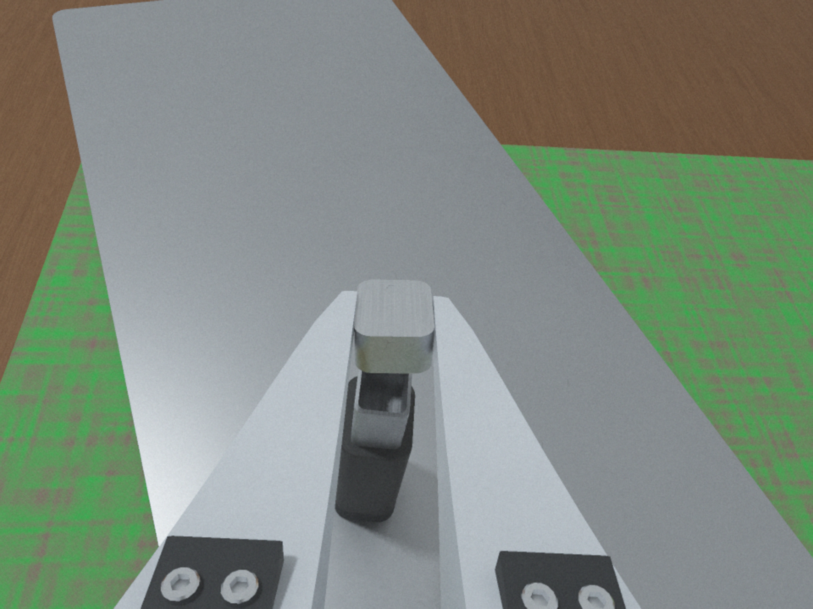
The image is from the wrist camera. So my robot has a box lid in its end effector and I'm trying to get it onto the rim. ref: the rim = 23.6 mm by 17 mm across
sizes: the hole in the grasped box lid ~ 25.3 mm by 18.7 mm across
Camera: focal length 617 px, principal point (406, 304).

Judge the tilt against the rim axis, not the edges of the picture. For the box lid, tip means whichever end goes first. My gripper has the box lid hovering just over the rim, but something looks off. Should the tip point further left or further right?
Further left.
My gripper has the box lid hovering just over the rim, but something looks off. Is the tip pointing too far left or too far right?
Too far right.
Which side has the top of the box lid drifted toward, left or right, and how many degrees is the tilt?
Left, 7.0°
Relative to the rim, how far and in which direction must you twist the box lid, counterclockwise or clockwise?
Twist it 3.0° clockwise.
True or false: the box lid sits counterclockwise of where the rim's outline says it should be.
True.
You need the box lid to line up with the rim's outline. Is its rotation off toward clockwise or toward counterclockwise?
It's off toward counterclockwise.
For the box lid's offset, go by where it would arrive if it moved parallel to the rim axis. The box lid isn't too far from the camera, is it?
Yes, it is.
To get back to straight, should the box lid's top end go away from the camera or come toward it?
Toward
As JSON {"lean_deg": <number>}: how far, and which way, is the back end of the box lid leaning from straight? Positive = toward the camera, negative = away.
{"lean_deg": -18.7}
